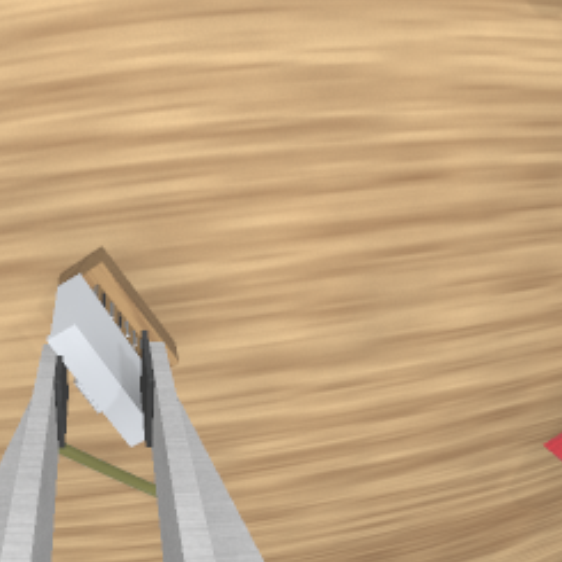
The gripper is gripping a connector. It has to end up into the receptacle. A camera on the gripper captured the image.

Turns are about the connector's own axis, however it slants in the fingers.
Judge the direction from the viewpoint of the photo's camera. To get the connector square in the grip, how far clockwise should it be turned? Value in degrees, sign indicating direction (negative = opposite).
+31.8
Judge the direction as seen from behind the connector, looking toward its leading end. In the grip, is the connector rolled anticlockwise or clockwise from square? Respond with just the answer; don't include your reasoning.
anticlockwise
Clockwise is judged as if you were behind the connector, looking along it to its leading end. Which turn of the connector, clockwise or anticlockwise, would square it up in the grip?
clockwise
